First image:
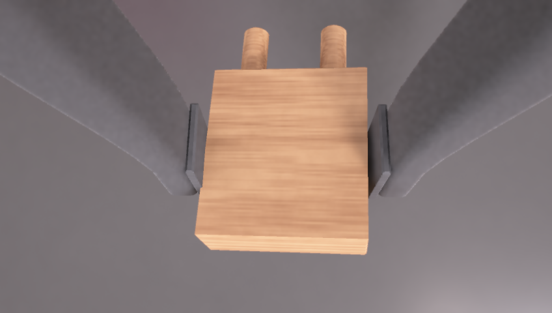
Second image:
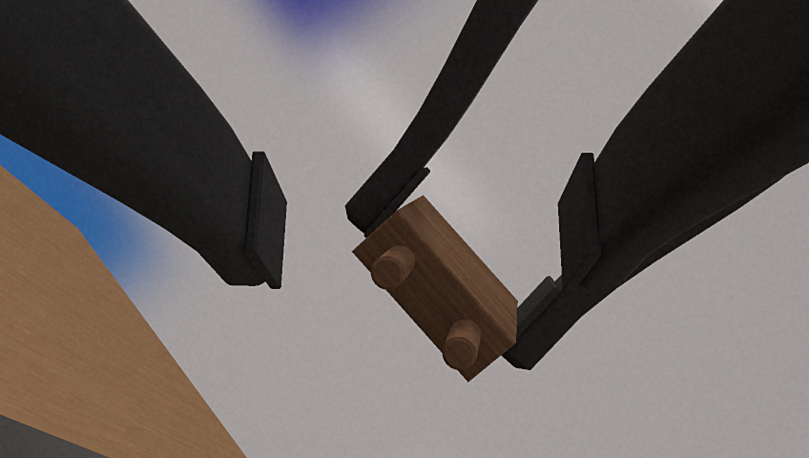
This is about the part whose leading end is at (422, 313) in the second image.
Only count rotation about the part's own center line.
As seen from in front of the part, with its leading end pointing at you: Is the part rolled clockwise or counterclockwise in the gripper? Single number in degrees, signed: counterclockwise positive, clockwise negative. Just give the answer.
-6

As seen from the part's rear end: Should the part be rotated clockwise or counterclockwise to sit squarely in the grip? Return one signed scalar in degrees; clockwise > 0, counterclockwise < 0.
6

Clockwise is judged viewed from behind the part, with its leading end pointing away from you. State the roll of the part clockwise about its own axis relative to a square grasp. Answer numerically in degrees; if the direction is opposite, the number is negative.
-6

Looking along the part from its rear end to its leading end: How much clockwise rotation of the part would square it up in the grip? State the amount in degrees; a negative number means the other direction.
6

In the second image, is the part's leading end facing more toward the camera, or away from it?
toward

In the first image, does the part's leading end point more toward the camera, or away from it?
away
